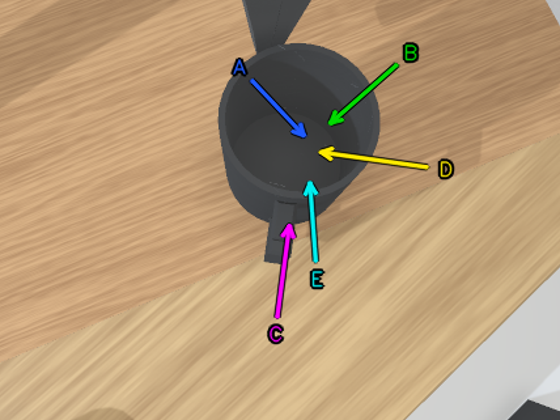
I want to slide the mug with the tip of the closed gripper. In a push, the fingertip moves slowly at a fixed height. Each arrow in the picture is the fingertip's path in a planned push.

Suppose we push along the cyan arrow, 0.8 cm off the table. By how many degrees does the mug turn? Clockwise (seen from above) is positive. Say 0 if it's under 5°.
-15
